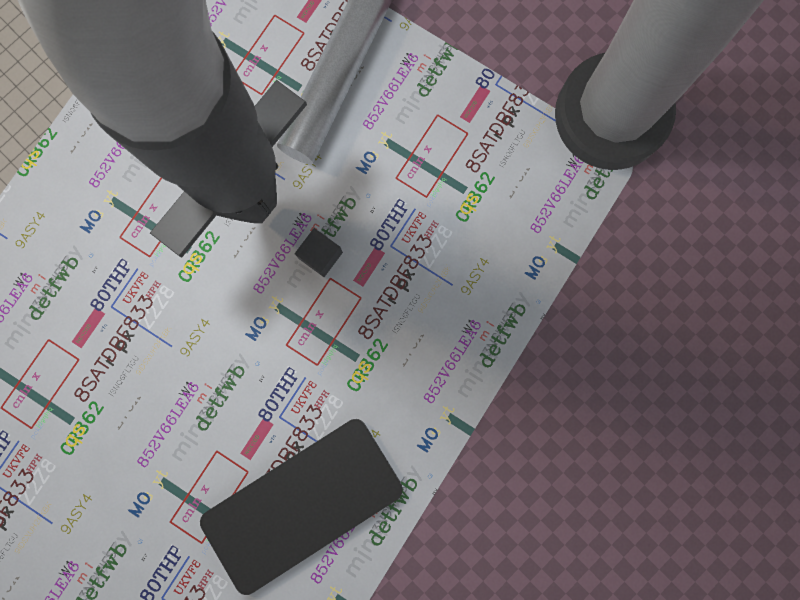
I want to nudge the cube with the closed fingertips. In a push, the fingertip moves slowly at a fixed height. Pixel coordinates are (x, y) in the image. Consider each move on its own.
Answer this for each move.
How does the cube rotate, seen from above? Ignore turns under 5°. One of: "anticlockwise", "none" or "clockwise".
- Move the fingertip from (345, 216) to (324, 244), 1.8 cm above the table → none
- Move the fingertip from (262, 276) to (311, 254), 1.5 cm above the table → clockwise
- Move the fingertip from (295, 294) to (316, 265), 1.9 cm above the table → anticlockwise
